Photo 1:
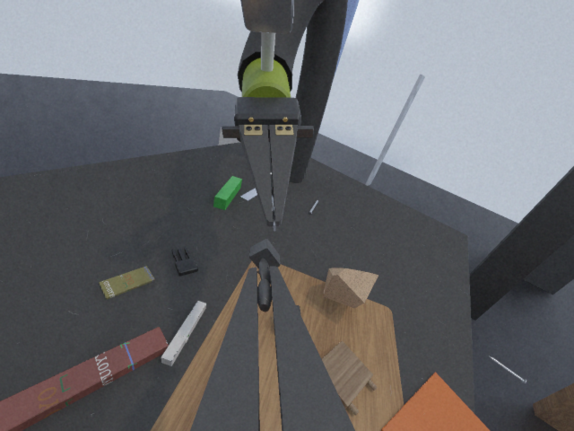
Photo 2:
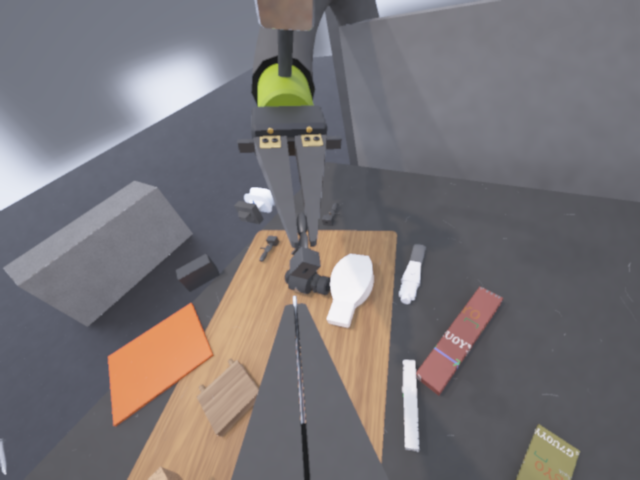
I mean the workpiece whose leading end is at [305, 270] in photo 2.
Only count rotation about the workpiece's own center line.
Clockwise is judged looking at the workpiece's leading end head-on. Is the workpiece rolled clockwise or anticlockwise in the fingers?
clockwise

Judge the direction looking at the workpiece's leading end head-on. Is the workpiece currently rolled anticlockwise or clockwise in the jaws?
clockwise

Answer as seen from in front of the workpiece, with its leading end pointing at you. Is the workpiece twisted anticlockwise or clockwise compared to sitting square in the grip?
clockwise

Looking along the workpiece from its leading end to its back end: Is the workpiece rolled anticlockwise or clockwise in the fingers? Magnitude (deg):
30° clockwise
